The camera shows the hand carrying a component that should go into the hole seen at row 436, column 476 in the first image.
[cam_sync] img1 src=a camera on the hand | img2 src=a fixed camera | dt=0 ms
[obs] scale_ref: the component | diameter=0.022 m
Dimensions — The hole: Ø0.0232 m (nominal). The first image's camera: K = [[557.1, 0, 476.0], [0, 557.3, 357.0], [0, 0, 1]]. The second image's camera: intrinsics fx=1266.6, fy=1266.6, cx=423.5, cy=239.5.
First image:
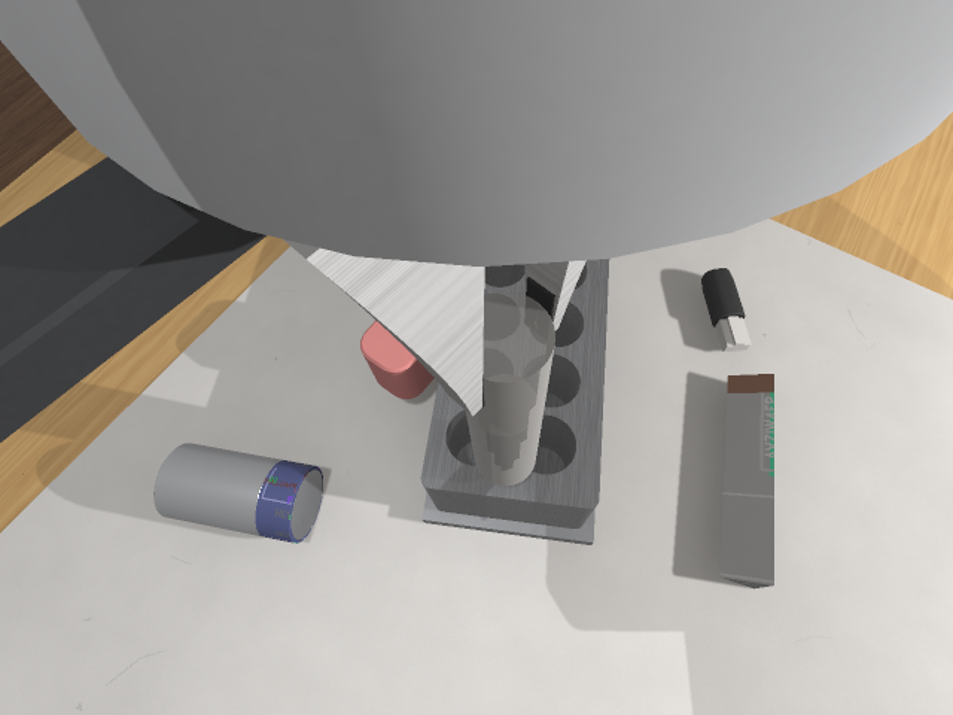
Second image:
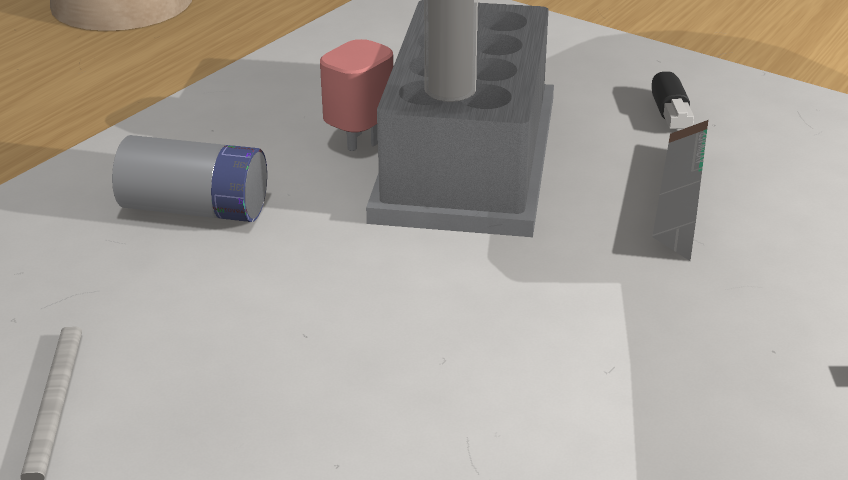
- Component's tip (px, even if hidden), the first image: (505, 456)
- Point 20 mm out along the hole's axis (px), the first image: (473, 418)
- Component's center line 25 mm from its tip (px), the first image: (505, 434)
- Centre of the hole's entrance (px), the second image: (425, 92)
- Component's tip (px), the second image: (450, 90)
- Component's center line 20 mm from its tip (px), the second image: (450, 48)
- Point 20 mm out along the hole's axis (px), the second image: (425, 50)
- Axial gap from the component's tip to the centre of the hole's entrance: 6 mm
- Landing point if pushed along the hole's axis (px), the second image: (450, 103)
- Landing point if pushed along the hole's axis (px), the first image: (505, 460)
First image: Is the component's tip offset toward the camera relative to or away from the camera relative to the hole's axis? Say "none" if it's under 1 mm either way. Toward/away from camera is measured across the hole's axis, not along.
Toward
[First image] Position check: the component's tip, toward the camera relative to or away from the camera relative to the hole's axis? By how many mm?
11 mm toward
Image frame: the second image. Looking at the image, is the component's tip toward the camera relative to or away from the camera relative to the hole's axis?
Toward
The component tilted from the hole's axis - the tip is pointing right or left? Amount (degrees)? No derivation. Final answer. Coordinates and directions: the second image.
0°
